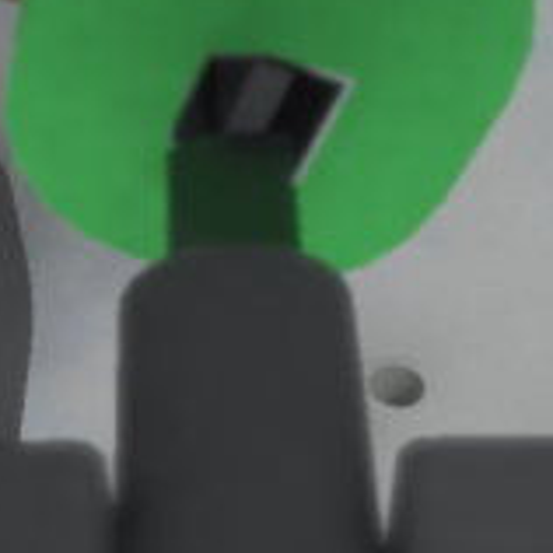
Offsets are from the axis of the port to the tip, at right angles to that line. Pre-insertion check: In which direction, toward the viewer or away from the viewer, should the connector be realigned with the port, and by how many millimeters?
Toward the viewer, 3.7 mm

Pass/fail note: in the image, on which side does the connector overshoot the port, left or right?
Left

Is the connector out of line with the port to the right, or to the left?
left

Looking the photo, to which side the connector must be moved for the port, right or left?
Right

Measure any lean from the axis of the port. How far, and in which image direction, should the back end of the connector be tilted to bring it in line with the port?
2.0° to the left

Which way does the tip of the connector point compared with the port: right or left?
Left

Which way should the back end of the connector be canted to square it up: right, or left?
It should be canted left.

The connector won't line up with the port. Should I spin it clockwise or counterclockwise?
Spin it 22.6° clockwise.
